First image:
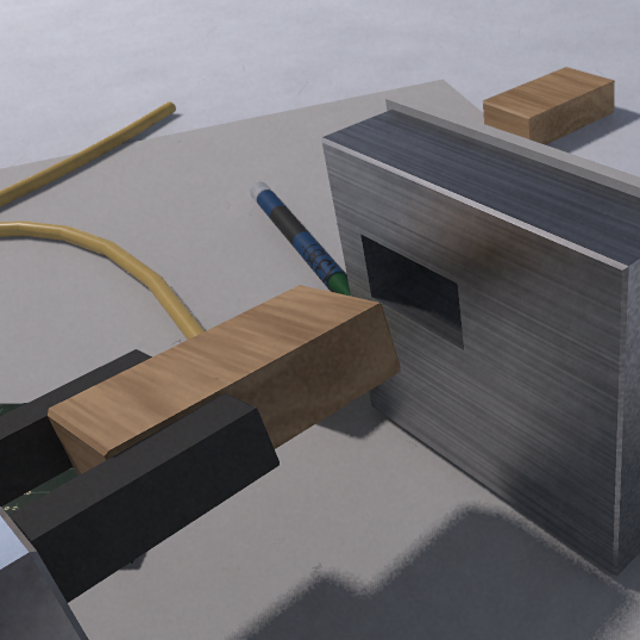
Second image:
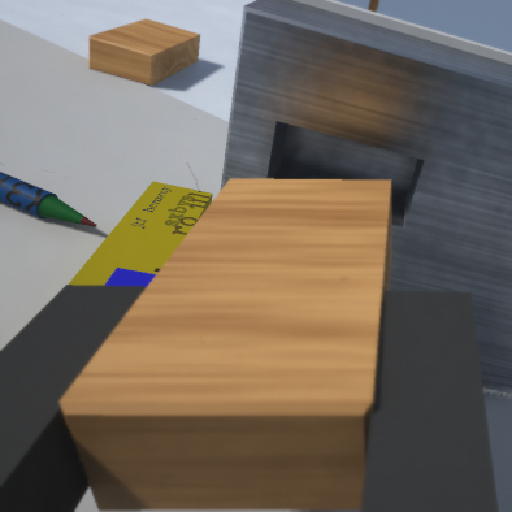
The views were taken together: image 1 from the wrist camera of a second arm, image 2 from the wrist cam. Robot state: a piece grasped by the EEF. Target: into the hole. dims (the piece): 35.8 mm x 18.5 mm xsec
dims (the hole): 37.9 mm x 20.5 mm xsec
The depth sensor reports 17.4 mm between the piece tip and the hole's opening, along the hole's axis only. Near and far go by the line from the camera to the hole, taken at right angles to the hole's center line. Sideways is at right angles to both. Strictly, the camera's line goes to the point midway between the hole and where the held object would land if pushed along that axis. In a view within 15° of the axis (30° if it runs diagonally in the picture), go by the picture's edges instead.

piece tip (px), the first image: (351, 324)
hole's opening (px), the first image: (411, 290)
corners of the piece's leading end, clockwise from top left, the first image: (305, 287), (381, 304), (400, 364), (324, 342)
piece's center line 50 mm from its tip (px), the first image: (169, 424)
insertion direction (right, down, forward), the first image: [0.69, -0.44, 0.58]
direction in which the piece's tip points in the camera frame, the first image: [0.68, -0.42, 0.61]
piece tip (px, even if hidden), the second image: (314, 214)
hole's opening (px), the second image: (343, 176)
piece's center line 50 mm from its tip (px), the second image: (260, 364)
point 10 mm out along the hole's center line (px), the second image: (337, 193)
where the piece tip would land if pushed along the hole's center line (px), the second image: (326, 182)
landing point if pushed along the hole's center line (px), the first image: (403, 294)

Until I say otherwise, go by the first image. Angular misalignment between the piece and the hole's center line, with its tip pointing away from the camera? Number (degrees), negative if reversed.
2

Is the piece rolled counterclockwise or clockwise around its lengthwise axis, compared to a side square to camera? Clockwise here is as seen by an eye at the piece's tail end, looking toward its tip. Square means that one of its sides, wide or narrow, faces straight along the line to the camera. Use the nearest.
clockwise

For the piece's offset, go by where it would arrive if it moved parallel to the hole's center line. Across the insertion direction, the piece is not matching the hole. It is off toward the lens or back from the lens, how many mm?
Back from the lens, 4.7 mm.

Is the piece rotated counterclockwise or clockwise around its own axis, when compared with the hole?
counterclockwise

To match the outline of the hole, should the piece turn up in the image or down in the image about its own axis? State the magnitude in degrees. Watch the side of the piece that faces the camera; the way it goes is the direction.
down, 15°

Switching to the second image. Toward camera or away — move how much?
3.2 mm toward the camera.

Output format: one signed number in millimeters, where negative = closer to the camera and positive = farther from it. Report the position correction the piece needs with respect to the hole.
-3.2
